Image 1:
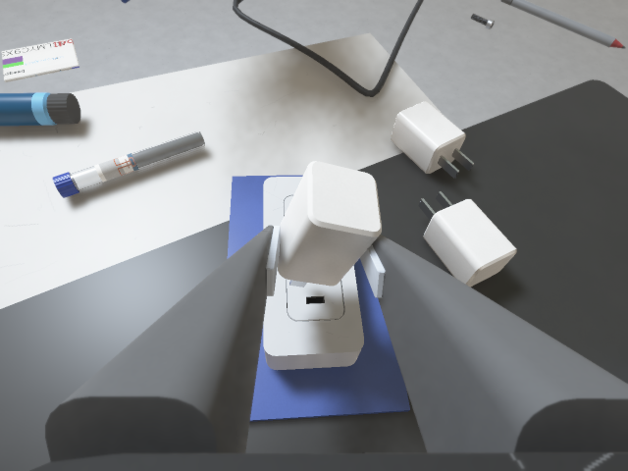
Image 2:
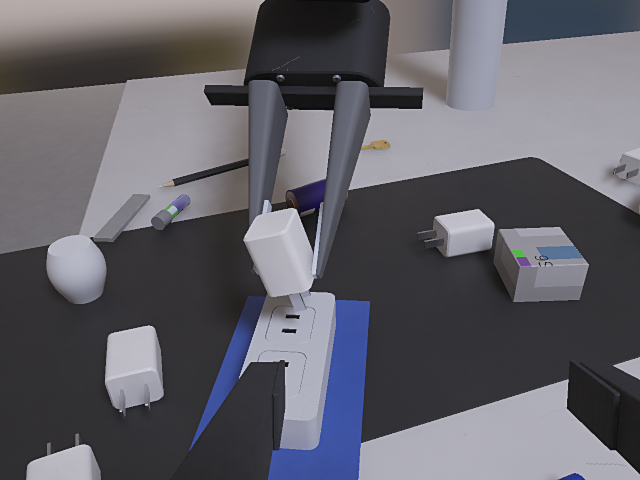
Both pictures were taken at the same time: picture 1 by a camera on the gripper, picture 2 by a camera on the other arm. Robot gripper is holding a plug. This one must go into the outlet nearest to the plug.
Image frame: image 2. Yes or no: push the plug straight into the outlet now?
No. Swing the plug's back end 16° to the right and 4° nearer to the camera, pivoting on its leading end. Turn it 4° anticlockwise, as seen from its back end. Shift the plug 8.2 mm to the left and 1.8 mm further from the camera. Then guide it straight in.
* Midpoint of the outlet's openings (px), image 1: [314, 287]
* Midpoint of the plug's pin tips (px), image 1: [296, 271]
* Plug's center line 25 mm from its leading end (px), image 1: [316, 241]
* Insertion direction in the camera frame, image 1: [-0.05, 0.55, 0.83]
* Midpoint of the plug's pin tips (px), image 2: [303, 303]
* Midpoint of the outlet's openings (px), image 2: [290, 323]
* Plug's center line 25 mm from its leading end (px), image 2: [288, 267]
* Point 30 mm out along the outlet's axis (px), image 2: [287, 282]
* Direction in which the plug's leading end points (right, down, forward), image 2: [0.31, 0.83, 0.46]
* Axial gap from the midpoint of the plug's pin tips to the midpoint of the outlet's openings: 15.6 mm
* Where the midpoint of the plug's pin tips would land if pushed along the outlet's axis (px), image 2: [305, 324]
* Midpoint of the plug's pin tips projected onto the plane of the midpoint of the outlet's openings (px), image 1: [296, 287]
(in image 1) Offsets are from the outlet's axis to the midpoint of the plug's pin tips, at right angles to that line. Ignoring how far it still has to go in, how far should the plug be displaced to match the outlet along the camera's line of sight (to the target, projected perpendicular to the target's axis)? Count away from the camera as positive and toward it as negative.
+1.0 mm
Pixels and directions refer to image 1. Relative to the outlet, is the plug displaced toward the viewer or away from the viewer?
Toward the viewer
